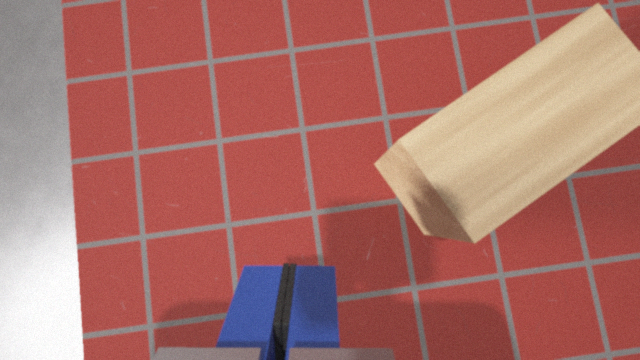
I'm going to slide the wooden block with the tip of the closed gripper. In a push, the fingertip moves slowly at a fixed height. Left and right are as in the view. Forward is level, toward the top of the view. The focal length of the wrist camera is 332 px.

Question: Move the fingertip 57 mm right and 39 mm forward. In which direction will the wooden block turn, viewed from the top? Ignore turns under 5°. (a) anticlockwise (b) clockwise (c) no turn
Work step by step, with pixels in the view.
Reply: The push goes from (291, 291) to (461, 171).
In the view, it goes mostly right.
The center of mass is at (497, 137). Projected to the push's height, it's at (529, 122).
The push's line passes through the center of mass.
Pushing right, through the center of mass, slides it with almost no turn.
Answer: c

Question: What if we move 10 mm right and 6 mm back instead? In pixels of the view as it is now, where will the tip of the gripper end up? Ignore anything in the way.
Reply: (321, 312)

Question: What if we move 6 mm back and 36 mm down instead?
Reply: (298, 286)

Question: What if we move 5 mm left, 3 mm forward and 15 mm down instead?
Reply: (280, 273)
